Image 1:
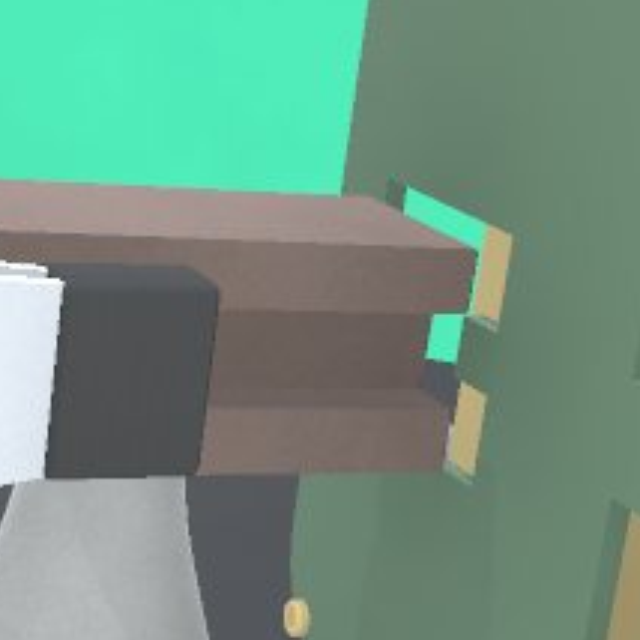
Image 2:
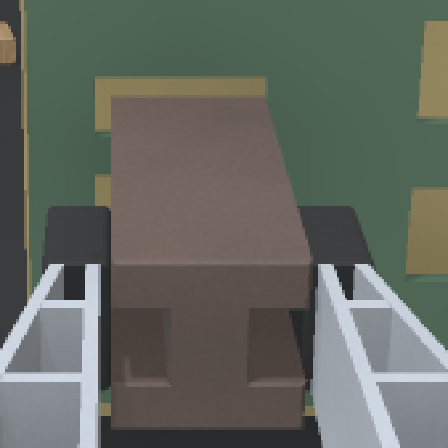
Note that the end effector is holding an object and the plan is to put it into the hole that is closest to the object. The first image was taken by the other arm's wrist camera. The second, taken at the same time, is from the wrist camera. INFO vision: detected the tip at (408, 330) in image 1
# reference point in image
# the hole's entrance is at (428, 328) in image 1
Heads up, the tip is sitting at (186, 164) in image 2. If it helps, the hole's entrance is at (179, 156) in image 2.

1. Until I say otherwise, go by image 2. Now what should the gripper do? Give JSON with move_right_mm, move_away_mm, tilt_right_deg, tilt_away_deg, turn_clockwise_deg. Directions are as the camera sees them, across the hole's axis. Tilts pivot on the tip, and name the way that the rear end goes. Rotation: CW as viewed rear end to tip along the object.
{"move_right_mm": -0.9, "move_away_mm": -0.1, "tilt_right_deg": 0, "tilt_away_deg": 0, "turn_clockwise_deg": 0}
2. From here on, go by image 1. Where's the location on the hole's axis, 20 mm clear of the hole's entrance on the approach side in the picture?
(264, 325)
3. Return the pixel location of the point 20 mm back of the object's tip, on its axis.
(242, 326)
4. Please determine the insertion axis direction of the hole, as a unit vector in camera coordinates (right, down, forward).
[0.91, 0.01, 0.41]
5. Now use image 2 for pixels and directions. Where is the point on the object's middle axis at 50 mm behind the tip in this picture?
(208, 336)
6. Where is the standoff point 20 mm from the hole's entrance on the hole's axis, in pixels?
(186, 213)
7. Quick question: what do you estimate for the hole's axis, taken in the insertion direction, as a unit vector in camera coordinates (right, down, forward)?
[0.00, -0.32, 0.95]
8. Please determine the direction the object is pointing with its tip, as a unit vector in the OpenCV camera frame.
[0.00, -0.31, 0.95]
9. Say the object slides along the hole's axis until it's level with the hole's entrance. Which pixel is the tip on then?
(185, 156)
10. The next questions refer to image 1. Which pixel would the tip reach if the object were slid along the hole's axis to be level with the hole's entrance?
(432, 330)
